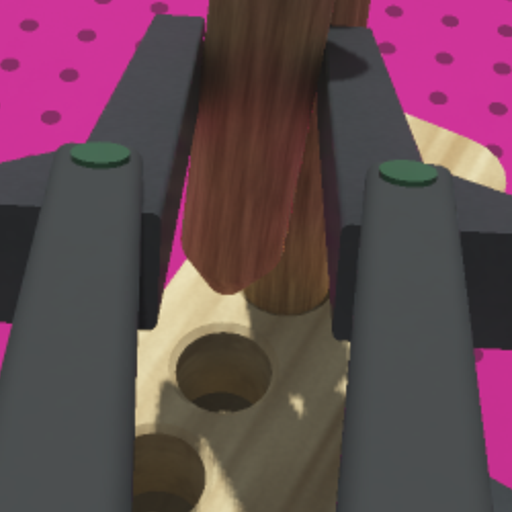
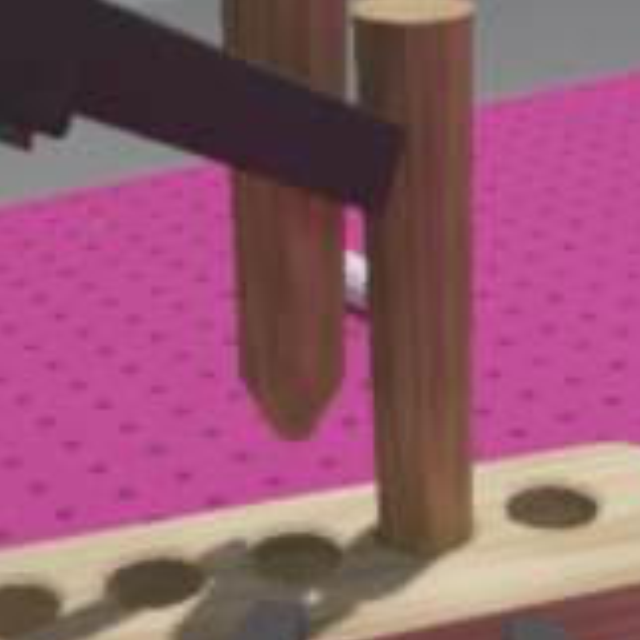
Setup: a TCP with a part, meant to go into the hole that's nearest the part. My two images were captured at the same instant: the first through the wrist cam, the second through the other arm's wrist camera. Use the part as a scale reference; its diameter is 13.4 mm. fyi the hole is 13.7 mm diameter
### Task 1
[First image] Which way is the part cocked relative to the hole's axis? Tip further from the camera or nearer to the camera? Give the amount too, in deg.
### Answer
1° nearer

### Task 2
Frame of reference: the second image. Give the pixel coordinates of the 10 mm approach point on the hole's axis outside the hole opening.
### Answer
(286, 486)

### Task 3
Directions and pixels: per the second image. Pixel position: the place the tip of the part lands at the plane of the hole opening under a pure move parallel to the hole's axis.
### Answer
(303, 543)

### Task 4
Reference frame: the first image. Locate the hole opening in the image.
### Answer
(224, 367)

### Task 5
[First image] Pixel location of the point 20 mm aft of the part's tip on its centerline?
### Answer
(242, 177)

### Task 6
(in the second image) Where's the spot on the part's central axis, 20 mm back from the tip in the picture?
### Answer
(290, 283)

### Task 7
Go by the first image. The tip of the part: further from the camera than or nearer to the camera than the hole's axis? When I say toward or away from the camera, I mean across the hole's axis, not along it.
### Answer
Further

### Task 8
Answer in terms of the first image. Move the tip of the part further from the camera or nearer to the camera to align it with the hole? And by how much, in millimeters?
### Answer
2.3 mm nearer

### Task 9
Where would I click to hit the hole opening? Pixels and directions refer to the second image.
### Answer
(292, 551)

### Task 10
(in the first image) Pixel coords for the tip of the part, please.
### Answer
(226, 280)

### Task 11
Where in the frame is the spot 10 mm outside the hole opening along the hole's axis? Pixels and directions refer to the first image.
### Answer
(226, 325)

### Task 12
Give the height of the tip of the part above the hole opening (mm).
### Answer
16.9

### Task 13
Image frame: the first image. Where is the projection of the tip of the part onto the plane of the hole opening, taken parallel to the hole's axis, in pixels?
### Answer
(222, 353)

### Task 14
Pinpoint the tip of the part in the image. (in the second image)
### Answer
(293, 432)

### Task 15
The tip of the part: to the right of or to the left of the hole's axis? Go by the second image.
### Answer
Right

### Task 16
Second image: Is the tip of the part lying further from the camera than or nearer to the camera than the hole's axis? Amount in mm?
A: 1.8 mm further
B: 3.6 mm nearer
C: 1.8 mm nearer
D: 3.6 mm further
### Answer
A

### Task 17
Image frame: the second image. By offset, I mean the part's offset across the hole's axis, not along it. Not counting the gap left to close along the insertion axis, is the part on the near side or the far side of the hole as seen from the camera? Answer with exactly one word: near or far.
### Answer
far

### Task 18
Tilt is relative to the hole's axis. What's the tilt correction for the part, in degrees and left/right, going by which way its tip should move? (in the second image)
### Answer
3° right

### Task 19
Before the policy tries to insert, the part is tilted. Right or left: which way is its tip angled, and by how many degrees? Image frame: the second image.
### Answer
Left, 3 degrees
